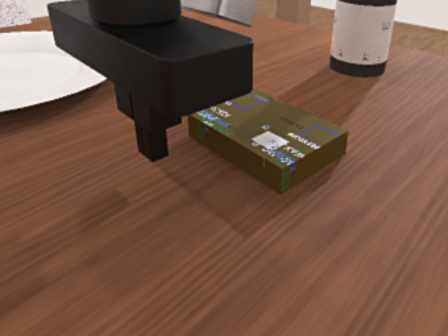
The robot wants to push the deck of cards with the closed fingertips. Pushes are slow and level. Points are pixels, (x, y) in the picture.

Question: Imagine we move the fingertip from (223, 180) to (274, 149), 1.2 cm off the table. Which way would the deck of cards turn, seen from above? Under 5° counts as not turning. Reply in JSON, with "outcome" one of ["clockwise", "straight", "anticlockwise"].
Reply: {"outcome": "anticlockwise"}
